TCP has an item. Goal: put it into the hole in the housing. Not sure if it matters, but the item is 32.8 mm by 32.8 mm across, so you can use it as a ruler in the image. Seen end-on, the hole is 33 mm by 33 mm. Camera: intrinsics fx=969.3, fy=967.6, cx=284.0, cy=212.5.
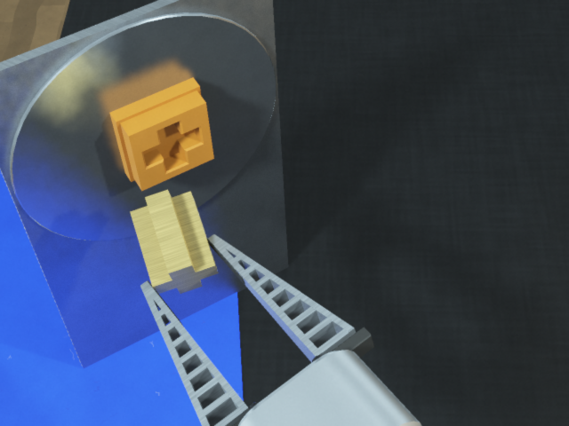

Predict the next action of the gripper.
Tilt the item's rear end 14 deg right and 11 deg toward the camera, pivoting on its leading end. Turn it 8 deg clockwise, as seen from its rear end. Move the item 22 mm right and 3 mm toward the camera. Then guide it straight in.
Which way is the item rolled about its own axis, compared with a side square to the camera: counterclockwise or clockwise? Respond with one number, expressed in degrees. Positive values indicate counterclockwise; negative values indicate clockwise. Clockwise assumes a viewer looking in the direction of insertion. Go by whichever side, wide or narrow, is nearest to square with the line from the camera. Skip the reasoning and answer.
4
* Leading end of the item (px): [162, 206]
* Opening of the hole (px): [173, 147]
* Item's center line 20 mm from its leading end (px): [173, 239]
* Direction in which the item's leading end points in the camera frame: [-0.32, -0.87, 0.39]
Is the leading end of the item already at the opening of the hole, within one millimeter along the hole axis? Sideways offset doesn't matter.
No
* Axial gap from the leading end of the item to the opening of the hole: 27 mm
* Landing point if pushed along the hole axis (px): [141, 172]
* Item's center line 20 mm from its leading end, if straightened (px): [179, 232]
